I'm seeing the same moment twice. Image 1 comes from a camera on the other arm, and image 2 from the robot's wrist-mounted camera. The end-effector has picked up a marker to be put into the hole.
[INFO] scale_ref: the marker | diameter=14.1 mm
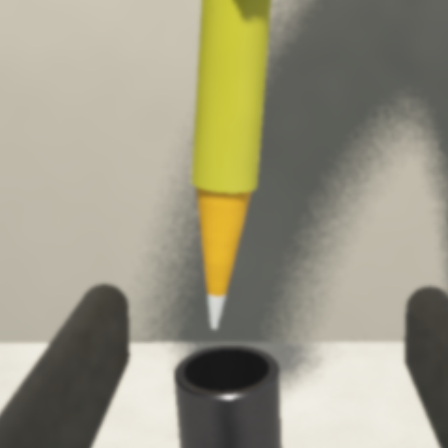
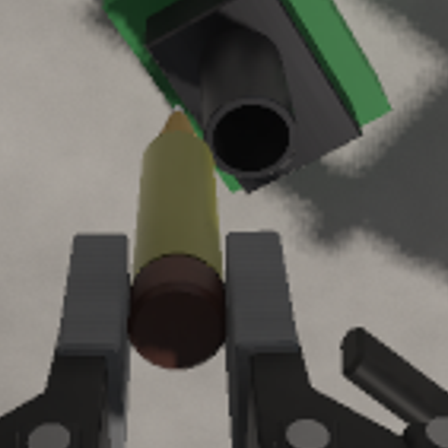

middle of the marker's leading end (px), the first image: [214, 327]
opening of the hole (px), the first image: [226, 369]
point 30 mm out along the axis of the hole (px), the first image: [218, 236]
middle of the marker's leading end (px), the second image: [177, 107]
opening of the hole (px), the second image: [251, 138]
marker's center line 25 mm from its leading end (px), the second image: [177, 149]
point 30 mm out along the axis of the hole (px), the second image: [261, 212]
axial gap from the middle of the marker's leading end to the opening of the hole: 0 mm
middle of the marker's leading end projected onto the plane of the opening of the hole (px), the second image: [177, 107]
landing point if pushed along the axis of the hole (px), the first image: [214, 328]

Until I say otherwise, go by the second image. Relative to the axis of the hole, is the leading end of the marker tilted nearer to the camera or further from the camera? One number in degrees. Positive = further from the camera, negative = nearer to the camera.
8

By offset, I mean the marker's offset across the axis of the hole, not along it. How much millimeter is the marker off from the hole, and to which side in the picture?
16 mm to the left

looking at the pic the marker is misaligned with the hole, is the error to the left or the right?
to the left

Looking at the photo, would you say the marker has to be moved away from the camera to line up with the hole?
Yes

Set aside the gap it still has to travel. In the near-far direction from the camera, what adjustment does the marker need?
Move it farther from the camera.

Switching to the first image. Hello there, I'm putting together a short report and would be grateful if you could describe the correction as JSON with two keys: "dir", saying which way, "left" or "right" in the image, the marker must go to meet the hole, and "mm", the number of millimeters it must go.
{"dir": "right", "mm": 2}

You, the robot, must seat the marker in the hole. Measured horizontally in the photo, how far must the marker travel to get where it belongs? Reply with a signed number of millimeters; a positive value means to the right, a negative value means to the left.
+2 mm

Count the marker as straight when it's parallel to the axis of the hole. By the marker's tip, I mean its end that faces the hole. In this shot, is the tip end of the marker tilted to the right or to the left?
It's tilted to the left.

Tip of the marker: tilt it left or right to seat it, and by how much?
Right by 7°
